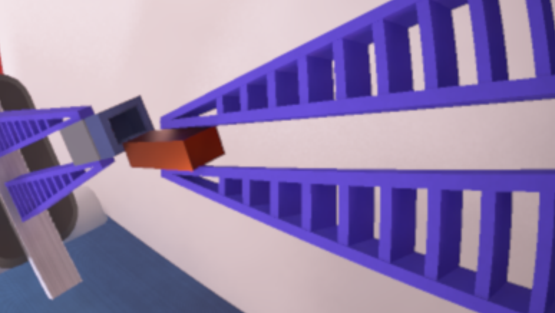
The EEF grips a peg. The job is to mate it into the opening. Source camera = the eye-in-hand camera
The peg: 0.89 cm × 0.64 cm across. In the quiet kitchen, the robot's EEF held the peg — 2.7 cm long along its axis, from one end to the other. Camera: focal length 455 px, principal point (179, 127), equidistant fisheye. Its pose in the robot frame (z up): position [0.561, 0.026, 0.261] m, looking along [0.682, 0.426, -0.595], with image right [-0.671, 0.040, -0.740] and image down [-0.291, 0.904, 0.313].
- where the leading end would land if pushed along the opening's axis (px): (139, 149)
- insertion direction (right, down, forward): [-0.59, 0.17, 0.79]
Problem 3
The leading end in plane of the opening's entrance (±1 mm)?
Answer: yes
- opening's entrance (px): (128, 124)
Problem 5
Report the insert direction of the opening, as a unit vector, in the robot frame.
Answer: [0.89, 0.46, 0.02]
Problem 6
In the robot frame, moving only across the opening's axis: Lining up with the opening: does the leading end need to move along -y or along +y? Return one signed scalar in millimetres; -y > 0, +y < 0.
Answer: 6.0
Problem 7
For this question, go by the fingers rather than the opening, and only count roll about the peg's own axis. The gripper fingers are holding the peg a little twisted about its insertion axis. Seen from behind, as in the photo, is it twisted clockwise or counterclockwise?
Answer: Counterclockwise
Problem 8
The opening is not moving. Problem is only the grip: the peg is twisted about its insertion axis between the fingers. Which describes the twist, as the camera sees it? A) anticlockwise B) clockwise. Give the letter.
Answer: A
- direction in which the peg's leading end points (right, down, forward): [-0.54, 0.05, 0.84]
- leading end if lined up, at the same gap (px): (130, 123)
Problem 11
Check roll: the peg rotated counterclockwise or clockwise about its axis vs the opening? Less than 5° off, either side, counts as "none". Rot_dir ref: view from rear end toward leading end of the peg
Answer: none
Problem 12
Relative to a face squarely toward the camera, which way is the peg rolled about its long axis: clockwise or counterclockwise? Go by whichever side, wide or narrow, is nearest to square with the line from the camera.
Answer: counterclockwise
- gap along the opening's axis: 0.9 mm
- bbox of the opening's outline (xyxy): [108, 106, 147, 143]
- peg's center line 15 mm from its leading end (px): (172, 148)
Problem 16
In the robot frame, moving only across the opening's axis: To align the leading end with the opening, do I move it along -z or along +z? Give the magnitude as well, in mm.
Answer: +z, 0.4 mm
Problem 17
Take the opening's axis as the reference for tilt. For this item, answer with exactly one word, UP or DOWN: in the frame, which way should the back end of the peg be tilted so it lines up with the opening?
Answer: UP
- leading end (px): (141, 148)
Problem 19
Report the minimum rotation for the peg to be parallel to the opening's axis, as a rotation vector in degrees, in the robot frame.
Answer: [3, -5, 5]
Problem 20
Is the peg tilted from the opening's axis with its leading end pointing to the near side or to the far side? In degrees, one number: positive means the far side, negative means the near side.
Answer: 5
